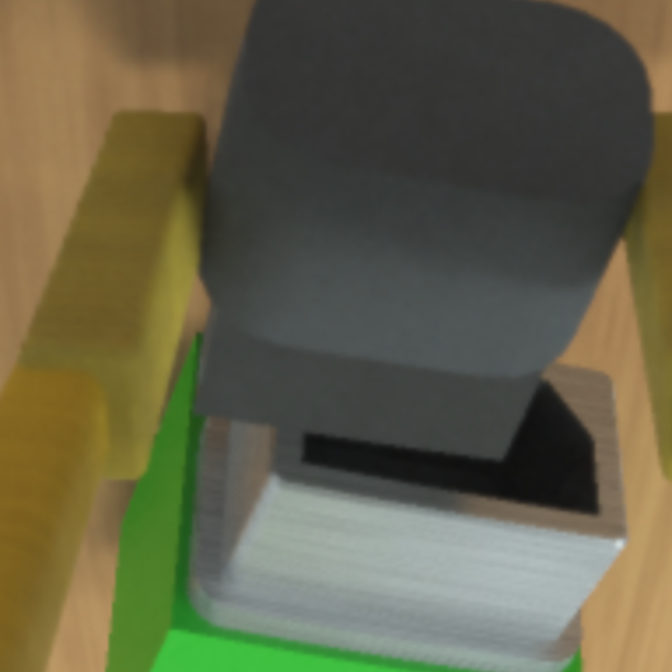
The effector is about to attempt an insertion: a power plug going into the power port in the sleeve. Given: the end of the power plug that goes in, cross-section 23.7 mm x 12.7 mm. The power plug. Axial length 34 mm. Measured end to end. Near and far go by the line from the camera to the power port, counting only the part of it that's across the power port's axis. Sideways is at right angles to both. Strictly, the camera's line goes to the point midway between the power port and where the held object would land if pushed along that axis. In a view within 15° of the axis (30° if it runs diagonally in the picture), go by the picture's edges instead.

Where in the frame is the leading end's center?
(352, 372)

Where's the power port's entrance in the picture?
(452, 424)

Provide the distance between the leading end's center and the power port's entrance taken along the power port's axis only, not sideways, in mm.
3 mm

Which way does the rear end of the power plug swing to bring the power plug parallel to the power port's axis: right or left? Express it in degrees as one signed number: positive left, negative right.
-4

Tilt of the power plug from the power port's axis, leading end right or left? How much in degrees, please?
right, 4°

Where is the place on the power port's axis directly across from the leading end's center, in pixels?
(465, 401)

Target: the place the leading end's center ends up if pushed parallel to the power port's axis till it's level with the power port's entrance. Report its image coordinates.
(341, 396)

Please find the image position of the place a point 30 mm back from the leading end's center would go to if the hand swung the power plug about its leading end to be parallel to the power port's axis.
(482, 106)

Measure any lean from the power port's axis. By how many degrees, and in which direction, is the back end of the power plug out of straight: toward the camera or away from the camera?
6°, toward the camera

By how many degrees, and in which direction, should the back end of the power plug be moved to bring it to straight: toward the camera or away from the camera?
6°, away from the camera

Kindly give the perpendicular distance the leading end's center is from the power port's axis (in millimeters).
9 mm

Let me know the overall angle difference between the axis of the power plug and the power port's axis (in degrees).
8°
